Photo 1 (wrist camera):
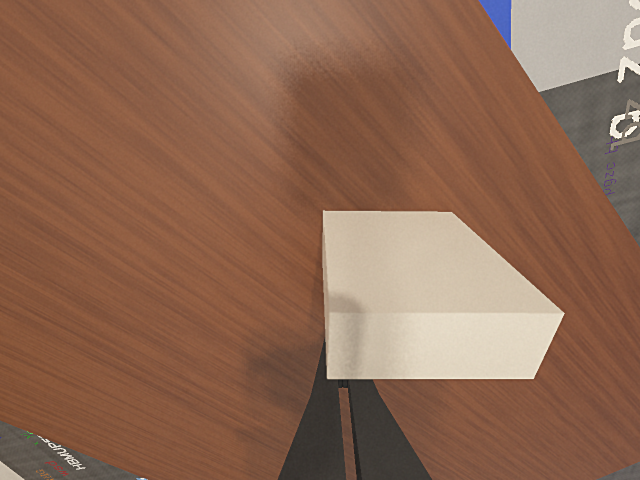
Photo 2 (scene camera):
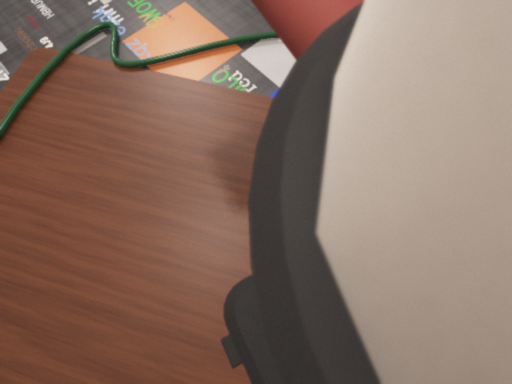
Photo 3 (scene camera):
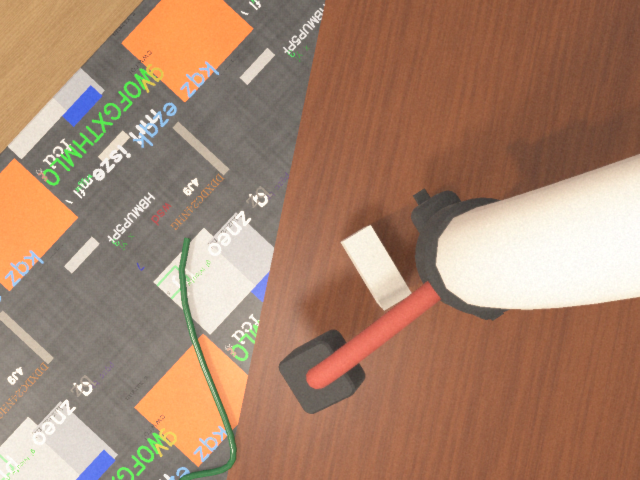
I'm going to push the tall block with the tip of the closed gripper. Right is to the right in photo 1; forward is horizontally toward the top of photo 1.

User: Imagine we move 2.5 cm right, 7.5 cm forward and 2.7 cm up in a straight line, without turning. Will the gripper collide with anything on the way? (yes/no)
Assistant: yes
